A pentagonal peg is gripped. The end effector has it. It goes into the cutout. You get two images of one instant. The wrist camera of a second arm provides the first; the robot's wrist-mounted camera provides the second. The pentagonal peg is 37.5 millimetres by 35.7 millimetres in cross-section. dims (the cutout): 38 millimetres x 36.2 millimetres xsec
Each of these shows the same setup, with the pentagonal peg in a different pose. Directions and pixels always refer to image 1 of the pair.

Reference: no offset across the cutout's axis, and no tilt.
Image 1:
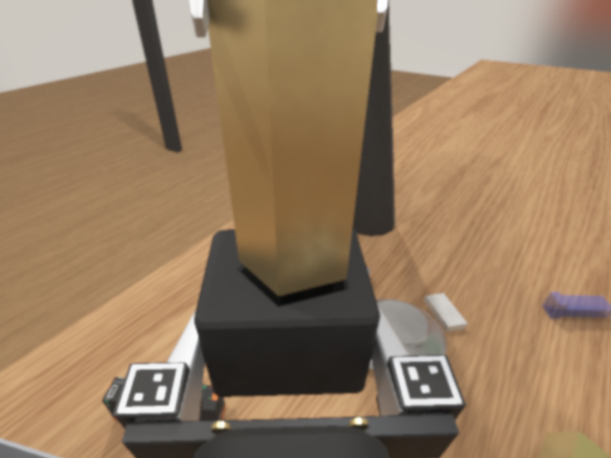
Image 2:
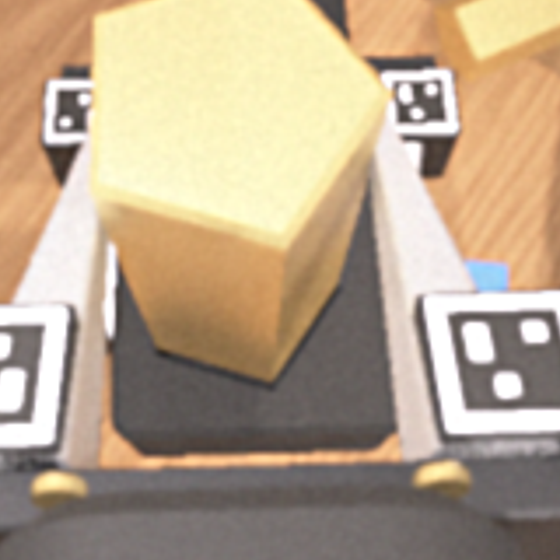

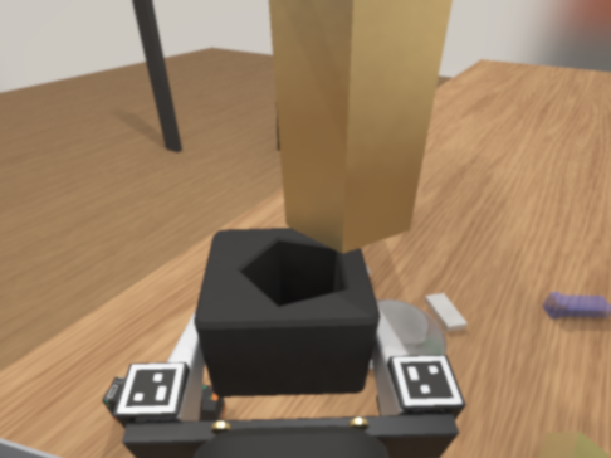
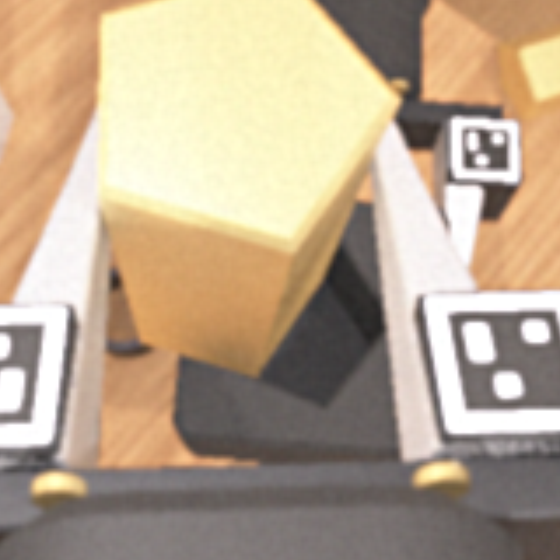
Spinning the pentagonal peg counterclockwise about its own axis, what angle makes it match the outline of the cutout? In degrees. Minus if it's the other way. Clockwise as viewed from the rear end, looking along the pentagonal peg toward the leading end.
-6

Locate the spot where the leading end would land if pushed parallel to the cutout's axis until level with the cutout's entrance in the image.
[342, 266]

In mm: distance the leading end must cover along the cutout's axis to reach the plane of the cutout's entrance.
18.5 mm

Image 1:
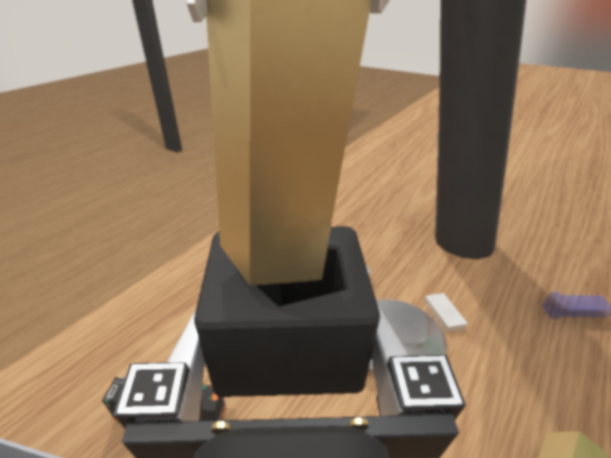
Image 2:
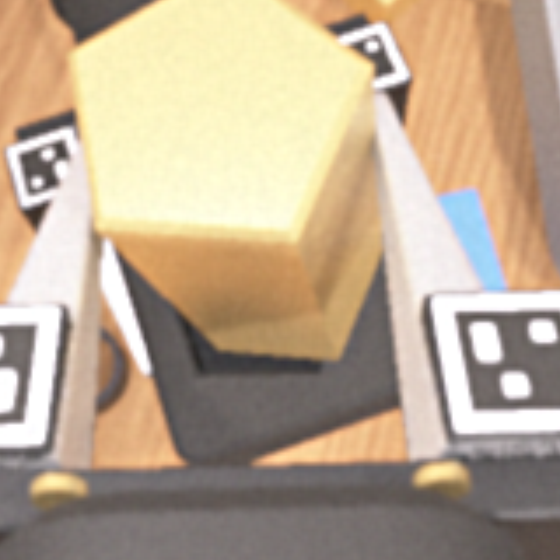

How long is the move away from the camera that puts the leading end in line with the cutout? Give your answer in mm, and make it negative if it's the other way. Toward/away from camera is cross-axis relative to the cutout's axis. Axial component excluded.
-0.4

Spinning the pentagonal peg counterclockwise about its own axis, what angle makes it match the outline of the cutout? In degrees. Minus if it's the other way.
7

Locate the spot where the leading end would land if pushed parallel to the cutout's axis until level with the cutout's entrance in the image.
[277, 267]

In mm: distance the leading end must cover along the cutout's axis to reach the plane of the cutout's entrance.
5.3 mm
